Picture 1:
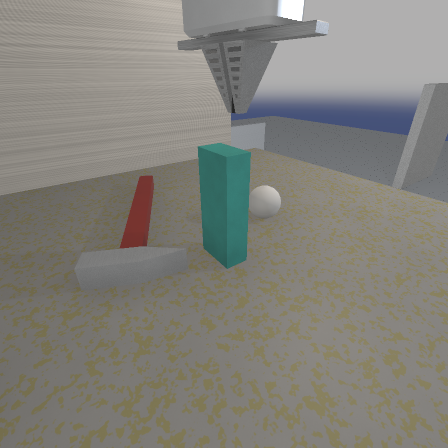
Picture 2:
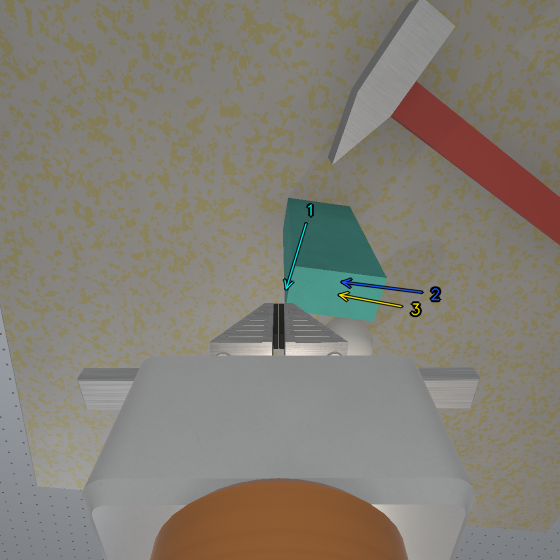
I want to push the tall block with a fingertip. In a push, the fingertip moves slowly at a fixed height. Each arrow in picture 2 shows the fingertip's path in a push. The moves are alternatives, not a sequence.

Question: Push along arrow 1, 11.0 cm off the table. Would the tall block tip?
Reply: Yes.

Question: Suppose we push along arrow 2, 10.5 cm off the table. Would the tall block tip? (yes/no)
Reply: yes
